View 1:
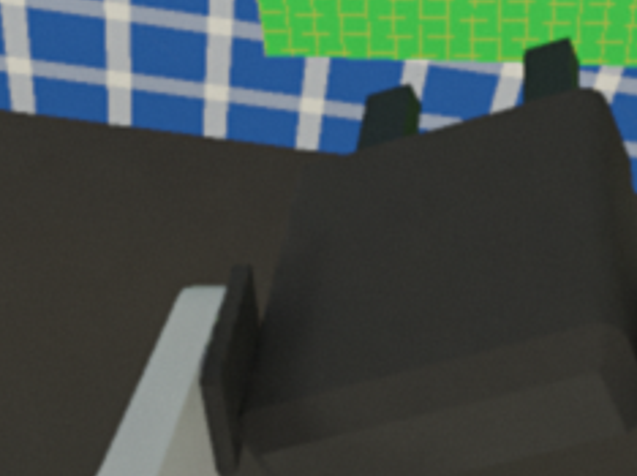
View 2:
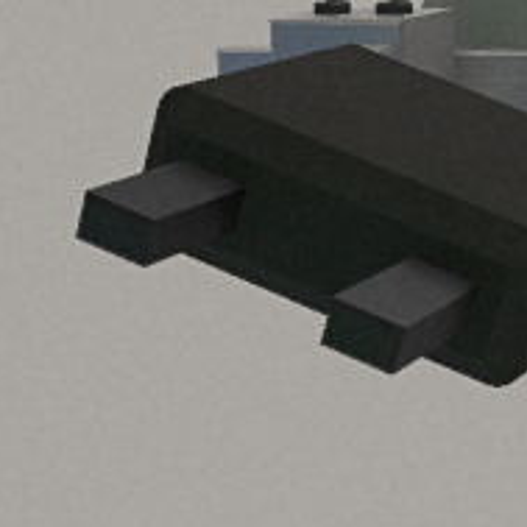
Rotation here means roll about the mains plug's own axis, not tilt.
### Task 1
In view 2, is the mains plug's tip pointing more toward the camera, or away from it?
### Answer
toward

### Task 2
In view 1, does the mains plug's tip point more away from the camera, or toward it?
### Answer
away

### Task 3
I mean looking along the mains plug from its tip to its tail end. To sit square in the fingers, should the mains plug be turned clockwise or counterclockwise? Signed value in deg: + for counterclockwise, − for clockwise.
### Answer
19.4
